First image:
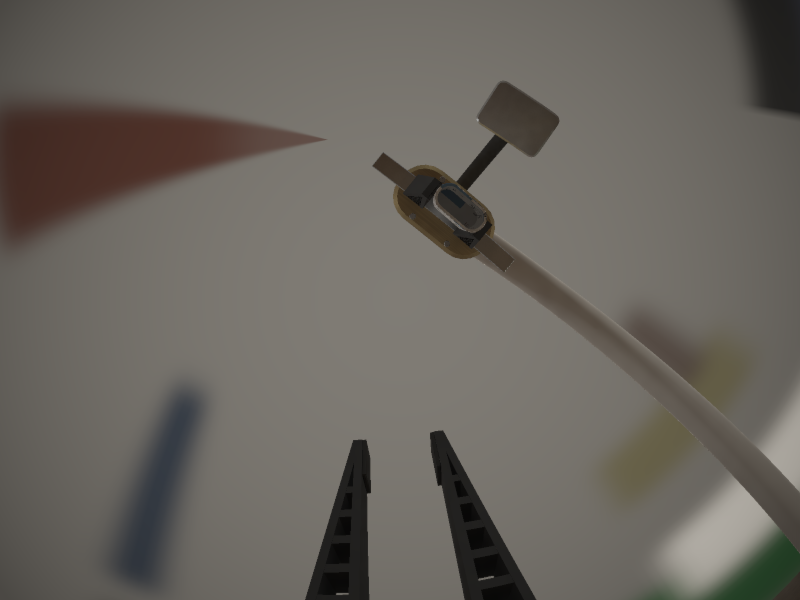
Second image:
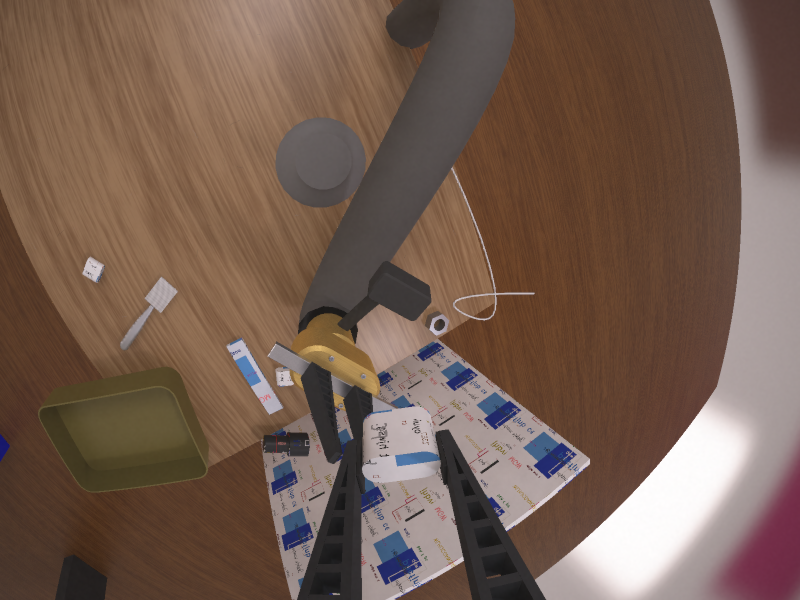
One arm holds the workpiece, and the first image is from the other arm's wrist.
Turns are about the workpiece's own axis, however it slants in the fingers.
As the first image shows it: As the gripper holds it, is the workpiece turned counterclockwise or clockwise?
clockwise
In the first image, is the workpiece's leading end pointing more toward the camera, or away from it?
toward
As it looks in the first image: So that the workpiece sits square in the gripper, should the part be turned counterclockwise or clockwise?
counterclockwise
